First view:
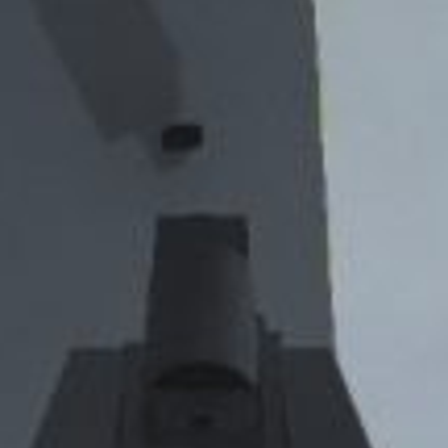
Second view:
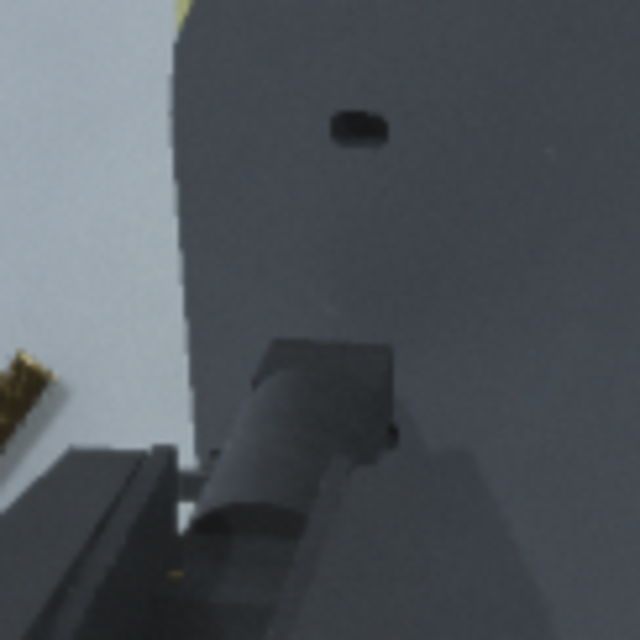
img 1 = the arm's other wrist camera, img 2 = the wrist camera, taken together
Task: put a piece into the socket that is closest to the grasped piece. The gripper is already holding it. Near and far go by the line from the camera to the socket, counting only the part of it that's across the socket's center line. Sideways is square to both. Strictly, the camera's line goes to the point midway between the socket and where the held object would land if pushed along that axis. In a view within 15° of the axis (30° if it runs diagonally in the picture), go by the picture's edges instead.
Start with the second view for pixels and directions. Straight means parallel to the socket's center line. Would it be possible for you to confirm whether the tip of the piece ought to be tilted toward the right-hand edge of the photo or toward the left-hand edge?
It ought to be tilted toward the right-hand edge.
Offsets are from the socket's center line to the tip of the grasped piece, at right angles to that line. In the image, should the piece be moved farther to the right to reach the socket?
Yes
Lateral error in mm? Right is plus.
-0.8 mm
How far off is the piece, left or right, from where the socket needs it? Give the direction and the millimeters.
0.8 mm left
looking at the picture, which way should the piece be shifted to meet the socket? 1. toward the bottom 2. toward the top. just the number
1
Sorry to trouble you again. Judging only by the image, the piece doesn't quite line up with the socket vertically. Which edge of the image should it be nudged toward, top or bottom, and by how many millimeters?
Bottom, 9.0 mm
